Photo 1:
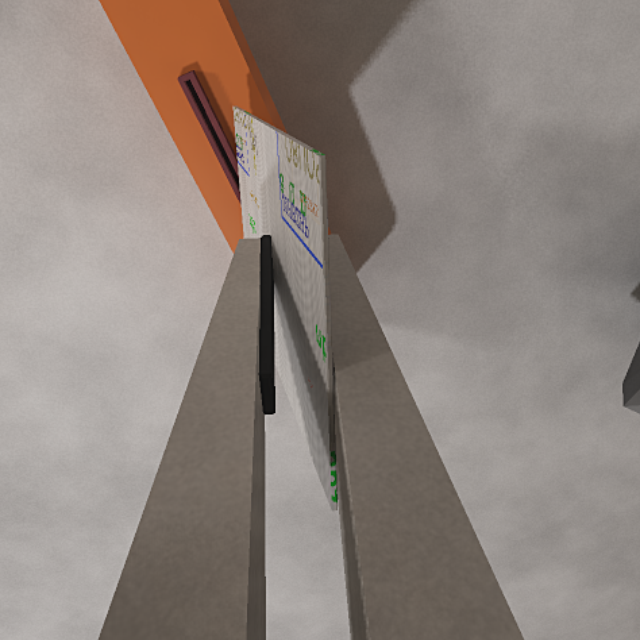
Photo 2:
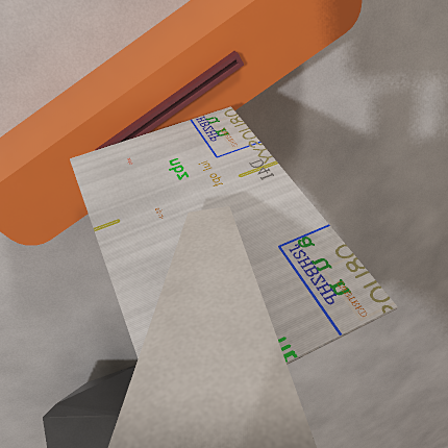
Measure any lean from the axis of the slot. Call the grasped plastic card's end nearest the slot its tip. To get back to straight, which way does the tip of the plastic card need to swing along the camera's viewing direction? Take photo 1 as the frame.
Toward the camera

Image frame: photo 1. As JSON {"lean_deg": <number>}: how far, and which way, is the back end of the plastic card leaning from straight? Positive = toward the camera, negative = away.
{"lean_deg": 7}

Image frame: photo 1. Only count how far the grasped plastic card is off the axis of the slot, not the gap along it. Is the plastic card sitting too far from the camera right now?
Yes

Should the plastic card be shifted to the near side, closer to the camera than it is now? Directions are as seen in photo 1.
Yes

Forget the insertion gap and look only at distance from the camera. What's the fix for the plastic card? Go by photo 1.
Move it toward the camera.

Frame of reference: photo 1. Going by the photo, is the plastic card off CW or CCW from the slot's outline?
It's off 21° CW.

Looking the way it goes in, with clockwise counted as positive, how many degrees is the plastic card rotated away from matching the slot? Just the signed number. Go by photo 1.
+21

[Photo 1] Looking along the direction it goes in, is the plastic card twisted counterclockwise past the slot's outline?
No.

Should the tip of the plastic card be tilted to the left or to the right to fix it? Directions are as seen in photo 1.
The tip should be tilted to the right.

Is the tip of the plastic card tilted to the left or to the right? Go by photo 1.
The tip is tilted to the left.

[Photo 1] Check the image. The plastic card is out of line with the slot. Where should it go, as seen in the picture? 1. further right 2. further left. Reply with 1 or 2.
2

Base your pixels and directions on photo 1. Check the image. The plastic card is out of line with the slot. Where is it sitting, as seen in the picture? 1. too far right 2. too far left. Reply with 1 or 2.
1
